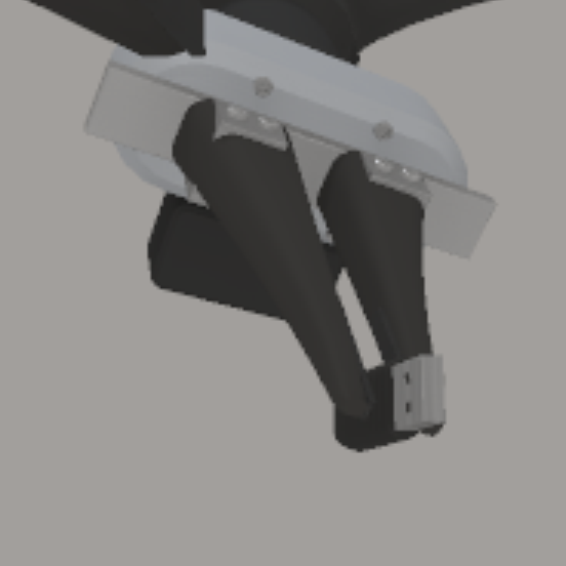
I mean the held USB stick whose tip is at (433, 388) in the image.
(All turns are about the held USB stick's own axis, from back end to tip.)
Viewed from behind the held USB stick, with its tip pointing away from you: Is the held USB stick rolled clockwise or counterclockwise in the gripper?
Clockwise
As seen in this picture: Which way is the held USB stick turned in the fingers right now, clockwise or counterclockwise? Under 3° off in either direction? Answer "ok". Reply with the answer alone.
Counterclockwise
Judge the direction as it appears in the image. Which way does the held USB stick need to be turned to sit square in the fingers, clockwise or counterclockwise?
Clockwise
